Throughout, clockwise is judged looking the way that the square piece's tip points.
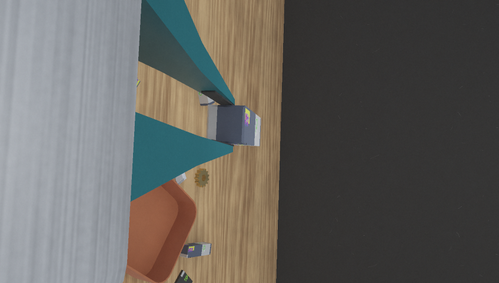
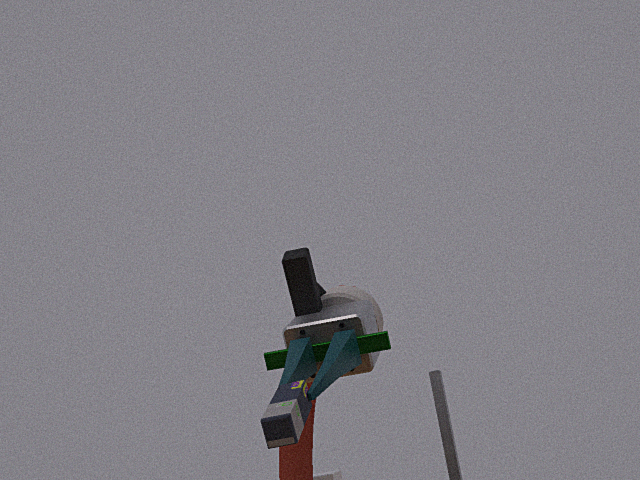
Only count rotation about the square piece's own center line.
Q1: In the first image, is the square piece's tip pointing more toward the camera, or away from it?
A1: away
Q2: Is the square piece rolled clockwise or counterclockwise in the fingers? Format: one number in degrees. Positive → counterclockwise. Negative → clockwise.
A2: -1
